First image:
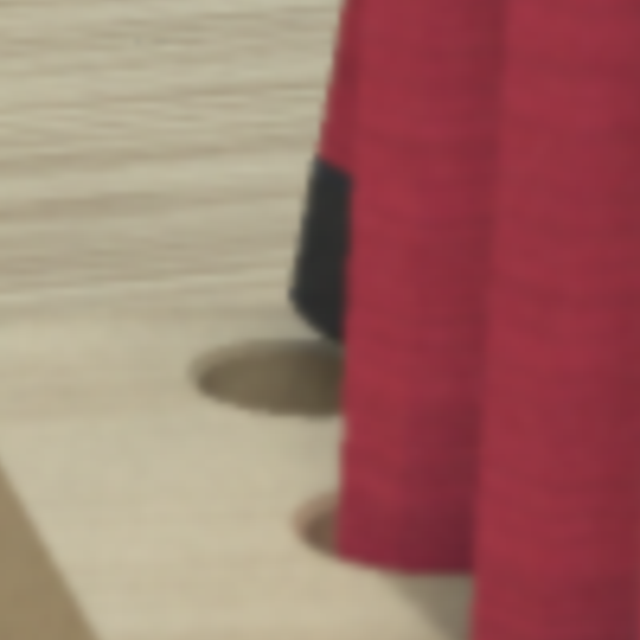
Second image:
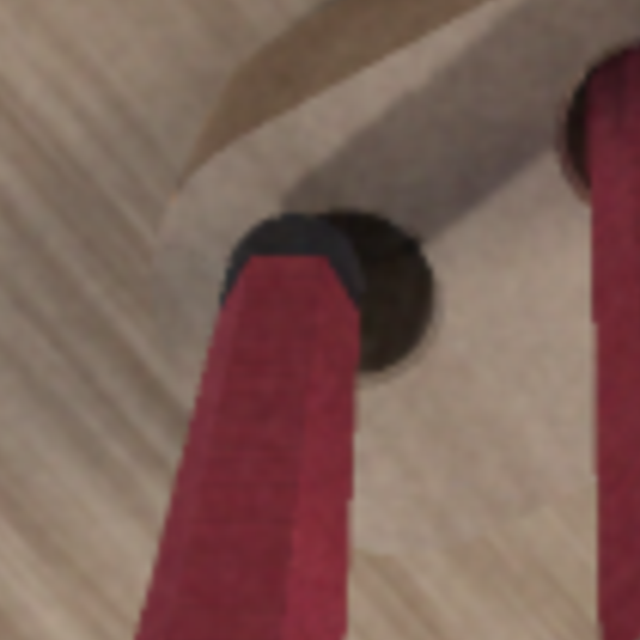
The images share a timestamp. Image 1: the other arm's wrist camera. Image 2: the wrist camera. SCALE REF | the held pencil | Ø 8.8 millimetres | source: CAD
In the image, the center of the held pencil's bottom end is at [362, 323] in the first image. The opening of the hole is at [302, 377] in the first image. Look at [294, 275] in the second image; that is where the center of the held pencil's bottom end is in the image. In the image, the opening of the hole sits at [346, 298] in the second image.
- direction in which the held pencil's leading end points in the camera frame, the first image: [-0.14, 0.90, 0.41]
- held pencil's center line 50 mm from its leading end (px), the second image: [256, 532]
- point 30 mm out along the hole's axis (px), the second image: [303, 497]
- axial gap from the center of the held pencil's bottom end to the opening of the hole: 2.5 mm
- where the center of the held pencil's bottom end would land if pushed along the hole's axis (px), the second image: [298, 261]
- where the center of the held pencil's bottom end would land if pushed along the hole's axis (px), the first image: [360, 365]

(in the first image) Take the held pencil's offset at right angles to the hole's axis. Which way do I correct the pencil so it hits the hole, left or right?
left

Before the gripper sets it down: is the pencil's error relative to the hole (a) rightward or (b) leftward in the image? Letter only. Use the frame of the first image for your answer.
a

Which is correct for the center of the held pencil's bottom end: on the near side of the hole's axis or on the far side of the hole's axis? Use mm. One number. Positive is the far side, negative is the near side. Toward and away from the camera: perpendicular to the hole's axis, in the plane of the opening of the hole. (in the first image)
2.5

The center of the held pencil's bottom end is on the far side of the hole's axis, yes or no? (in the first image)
yes
